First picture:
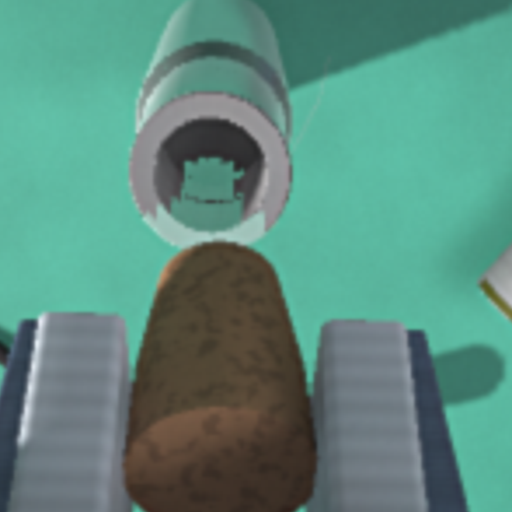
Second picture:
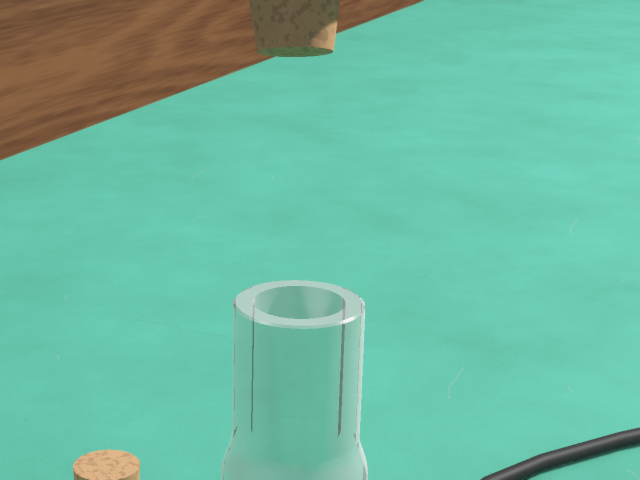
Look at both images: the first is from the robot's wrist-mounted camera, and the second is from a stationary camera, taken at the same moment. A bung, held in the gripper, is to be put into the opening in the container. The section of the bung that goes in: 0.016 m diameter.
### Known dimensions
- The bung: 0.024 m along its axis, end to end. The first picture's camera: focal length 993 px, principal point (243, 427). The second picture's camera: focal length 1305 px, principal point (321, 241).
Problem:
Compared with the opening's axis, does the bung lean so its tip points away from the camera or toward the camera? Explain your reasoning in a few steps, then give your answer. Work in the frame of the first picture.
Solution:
Tip at (219, 291)
20 mm back along its center line: (220, 437)
If it were straight, that would be at (216, 380)
The difference has a component of 62.0 px away from the camera
At about 10.23 px/mm, that's 62.0 / 10.23 = 6.1 mm
Its tail end leans asin(6.1 / 20) = 18° that way, so its tip points toward the camera
Answer: toward
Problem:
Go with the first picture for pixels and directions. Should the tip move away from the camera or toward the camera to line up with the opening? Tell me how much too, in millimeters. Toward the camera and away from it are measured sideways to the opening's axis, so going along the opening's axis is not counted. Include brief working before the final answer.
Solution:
The first picture: tip at (219, 291), opening at (210, 176)
The second picture: tip at (295, 52), opening at (299, 301)
Let g be the gap along the axis, d the offset away from the first picture's camera, and s the offset to the right in the first picture
s ≈ 1.8 mm
In the first picture it looks 11.2 mm out along the axis: 0.27 g + 0.96 d - 0.02 s = 11.2
In the second picture it looks 40.9 mm out along the axis: 0.93 g + 0.36 d - 0.01 s = 40.9
Solving: g = 44.3 mm, d = -0.8 mm
Answer: away, 0.8 mm
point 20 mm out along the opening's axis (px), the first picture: (207, 221)
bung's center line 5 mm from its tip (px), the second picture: (295, 21)
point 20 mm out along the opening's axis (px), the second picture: (302, 191)
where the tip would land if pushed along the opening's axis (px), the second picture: (289, 302)
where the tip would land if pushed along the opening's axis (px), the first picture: (223, 173)
